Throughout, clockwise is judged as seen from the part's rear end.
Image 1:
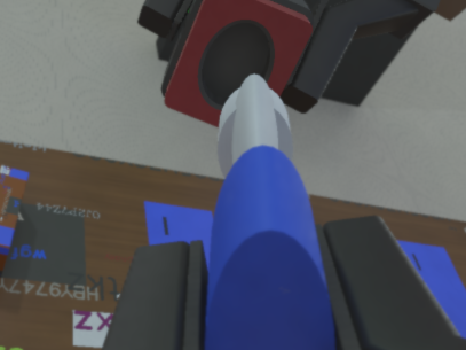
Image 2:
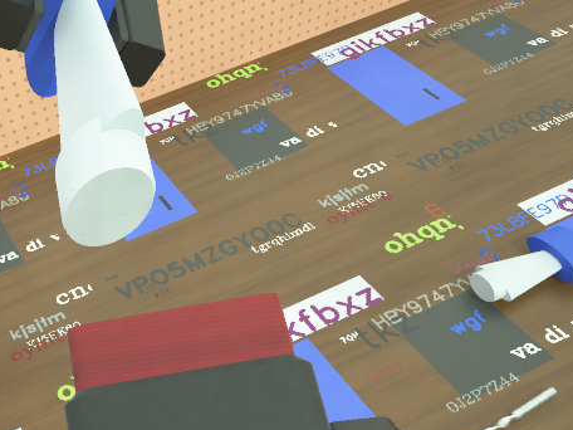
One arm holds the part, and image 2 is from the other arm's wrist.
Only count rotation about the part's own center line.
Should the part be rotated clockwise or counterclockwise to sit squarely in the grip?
Counterclockwise
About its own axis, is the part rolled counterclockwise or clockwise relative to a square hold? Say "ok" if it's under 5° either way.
Clockwise
